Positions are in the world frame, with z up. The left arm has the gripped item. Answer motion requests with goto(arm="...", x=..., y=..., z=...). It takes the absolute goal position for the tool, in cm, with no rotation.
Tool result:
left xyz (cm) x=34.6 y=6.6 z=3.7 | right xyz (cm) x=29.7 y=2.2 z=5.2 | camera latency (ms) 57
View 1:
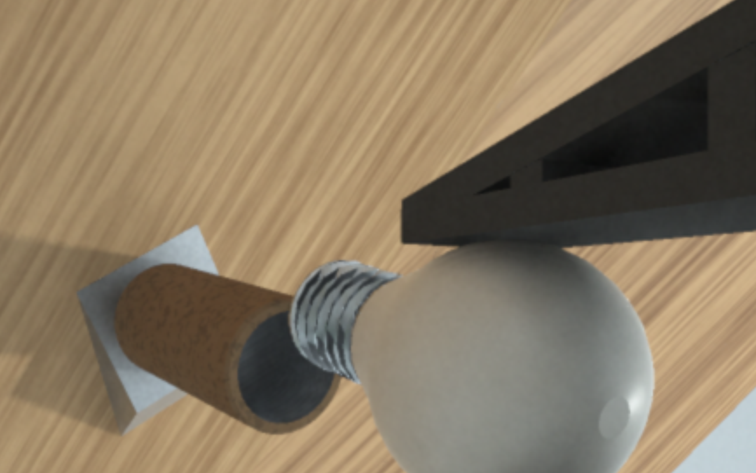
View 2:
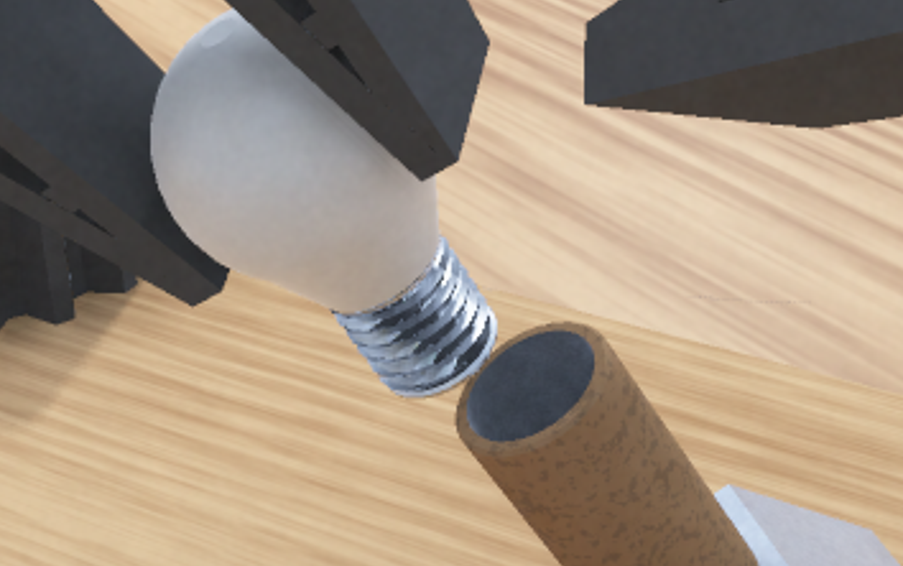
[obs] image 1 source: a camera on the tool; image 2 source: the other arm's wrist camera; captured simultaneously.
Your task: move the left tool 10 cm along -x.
goto(arm="left", x=24.6, y=6.6, z=3.7)
